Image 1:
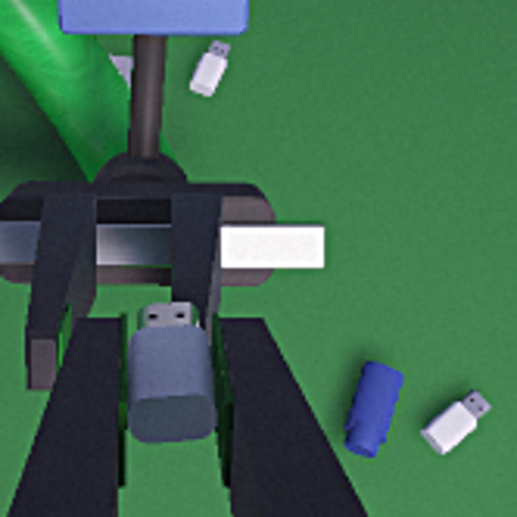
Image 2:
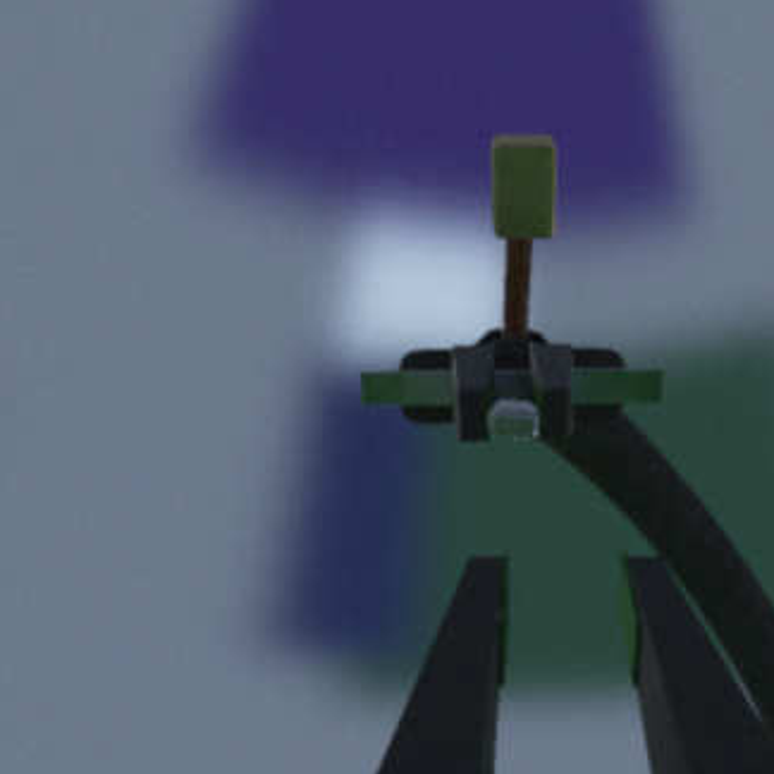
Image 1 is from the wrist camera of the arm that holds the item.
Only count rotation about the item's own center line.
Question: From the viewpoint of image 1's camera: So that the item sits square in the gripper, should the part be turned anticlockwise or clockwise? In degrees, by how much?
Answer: clockwise, 6°
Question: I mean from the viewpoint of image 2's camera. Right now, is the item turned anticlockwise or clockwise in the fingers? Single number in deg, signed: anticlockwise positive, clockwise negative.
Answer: -6
